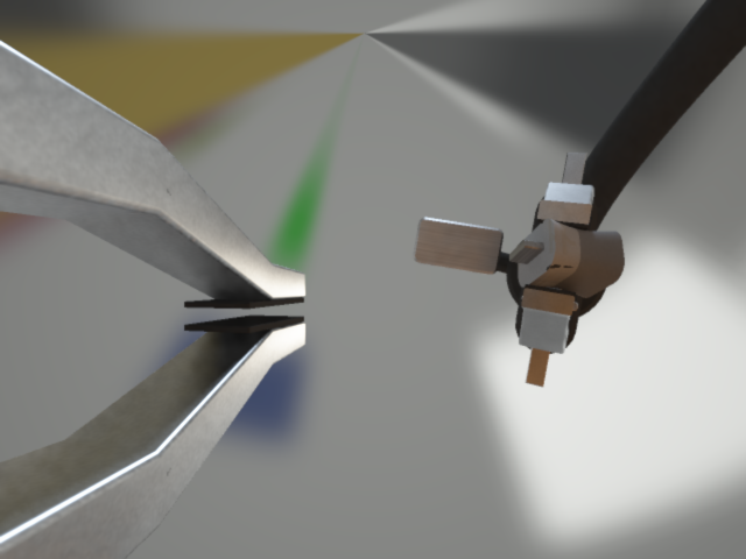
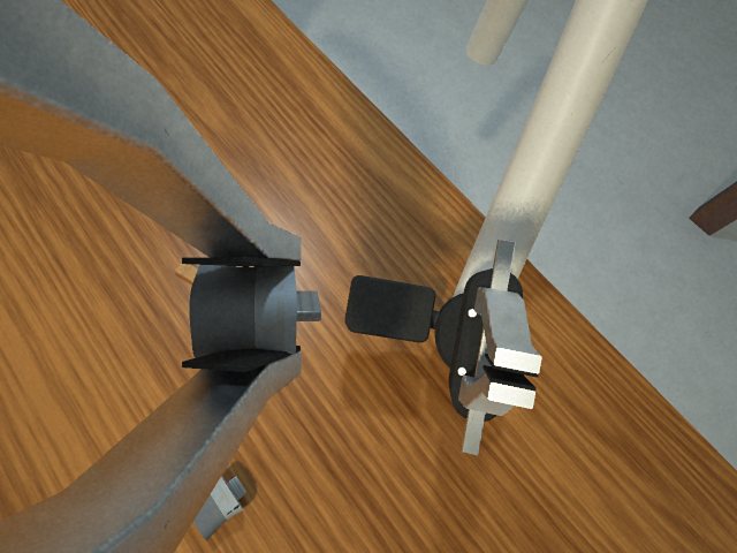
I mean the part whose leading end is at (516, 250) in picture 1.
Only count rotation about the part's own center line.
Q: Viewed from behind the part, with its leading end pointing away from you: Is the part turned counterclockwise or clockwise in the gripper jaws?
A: Clockwise
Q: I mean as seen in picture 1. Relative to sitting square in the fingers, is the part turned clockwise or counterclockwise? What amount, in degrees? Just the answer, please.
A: Counterclockwise, 25°
